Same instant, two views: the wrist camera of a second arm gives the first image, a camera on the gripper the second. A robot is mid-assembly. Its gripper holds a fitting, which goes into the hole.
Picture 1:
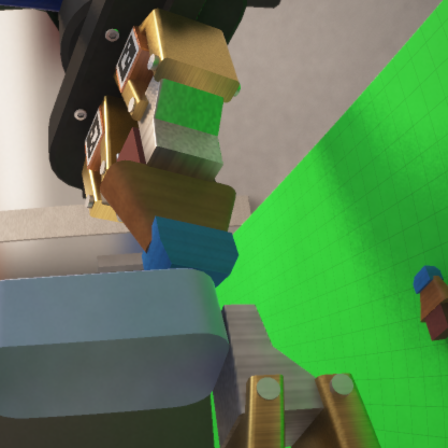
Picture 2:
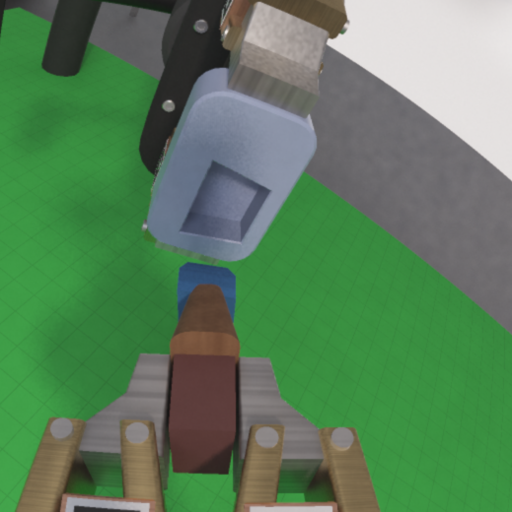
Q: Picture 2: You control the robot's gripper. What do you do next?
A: Roll the fitting 19° clockwise, as seen from its tail end. Shift the fitting 4.4 mm to the right and 17.7 mm nearer to the camera. Then push it straight in.
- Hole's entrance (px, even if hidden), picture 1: (123, 321)
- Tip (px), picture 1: (191, 282)
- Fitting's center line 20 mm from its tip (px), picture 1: (178, 223)
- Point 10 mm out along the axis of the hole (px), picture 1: (118, 285)
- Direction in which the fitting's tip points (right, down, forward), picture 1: [0.08, 0.79, -0.61]
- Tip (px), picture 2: (207, 283)
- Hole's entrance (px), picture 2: (225, 208)
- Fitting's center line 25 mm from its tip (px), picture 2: (204, 357)
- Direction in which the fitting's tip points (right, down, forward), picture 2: [0.02, -0.78, 0.63]
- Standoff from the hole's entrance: 11.0 mm
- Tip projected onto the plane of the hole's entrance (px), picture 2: (208, 256)
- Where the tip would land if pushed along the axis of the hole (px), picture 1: (200, 320)
